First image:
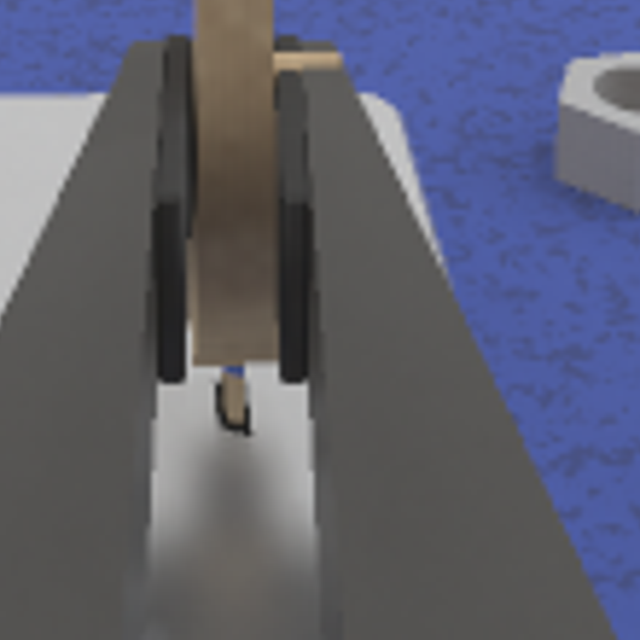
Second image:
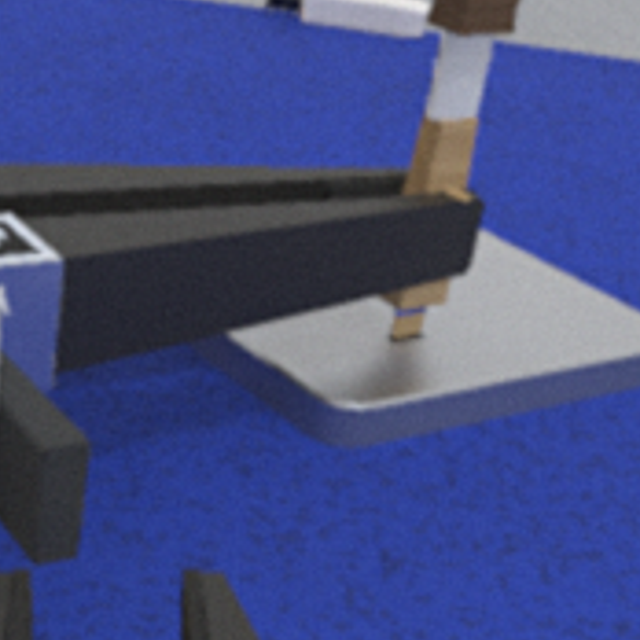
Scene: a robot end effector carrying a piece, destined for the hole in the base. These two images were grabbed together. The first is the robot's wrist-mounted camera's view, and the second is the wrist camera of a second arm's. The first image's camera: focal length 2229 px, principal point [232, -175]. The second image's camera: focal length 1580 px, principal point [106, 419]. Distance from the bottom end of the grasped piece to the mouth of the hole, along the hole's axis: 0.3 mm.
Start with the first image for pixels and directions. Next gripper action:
It's lined up and straight, so push it straight in.
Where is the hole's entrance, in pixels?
[232, 403]
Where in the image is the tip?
[232, 402]
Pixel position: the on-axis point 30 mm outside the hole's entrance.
[232, 34]
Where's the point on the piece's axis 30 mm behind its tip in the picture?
[233, 31]
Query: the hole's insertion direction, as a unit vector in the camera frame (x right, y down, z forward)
[0.00, 0.94, 0.33]
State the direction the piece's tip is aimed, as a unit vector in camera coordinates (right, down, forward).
[0.00, 0.95, 0.33]
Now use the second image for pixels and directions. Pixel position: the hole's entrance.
[405, 336]
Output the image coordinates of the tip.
[403, 334]
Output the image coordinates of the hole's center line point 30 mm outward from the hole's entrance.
[439, 171]
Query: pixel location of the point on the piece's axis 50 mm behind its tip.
[465, 49]
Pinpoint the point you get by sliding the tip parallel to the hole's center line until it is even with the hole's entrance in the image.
[403, 336]
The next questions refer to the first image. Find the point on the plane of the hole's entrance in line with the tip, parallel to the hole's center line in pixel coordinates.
[232, 406]
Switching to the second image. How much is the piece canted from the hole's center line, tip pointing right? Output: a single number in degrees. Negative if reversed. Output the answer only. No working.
0
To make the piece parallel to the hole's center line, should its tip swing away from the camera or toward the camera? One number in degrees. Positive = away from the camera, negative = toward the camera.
0
